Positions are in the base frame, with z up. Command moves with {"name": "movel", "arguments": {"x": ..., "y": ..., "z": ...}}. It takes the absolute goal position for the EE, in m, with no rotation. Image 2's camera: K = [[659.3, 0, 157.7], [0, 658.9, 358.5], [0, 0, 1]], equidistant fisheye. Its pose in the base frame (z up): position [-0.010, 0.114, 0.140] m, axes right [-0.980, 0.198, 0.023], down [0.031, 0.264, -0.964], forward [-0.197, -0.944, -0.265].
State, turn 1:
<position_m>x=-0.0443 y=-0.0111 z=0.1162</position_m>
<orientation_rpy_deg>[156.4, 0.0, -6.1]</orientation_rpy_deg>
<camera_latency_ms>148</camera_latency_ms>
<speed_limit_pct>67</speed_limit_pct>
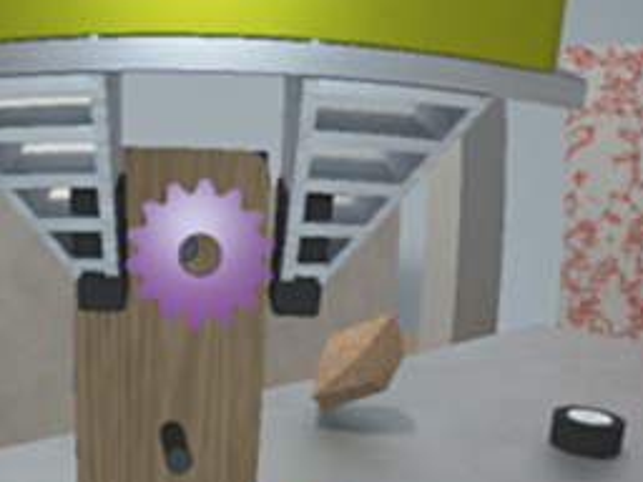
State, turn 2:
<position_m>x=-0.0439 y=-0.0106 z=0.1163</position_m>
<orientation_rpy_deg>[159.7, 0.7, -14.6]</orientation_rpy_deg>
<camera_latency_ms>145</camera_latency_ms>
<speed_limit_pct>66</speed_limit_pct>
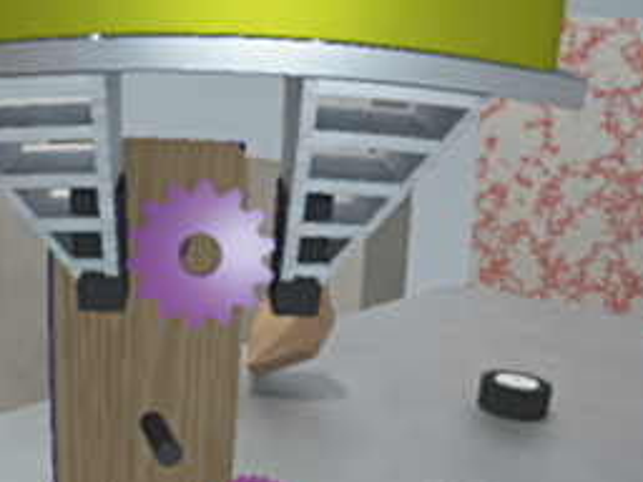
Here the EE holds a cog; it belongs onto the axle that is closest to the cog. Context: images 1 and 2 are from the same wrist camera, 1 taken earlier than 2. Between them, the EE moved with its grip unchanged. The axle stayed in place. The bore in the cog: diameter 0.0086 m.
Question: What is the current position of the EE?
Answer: x=-0.0439 y=-0.0106 z=0.1163
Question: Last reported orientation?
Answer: [159.7, 0.7, -14.6]
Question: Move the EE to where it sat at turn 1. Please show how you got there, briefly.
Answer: Now at x=-0.0439 y=-0.0106 z=0.1163
Move by x=-0.0004 y=-0.0005 z=-0.0001
x: -0.0439 - 0.0004 = -0.0443
y: -0.0106 - 0.0005 = -0.0111
z: 0.1163 - 0.0001 = 0.1162
Answer: {"name": "movel", "arguments": {"x": -0.0443, "y": -0.0111, "z": 0.1162}}
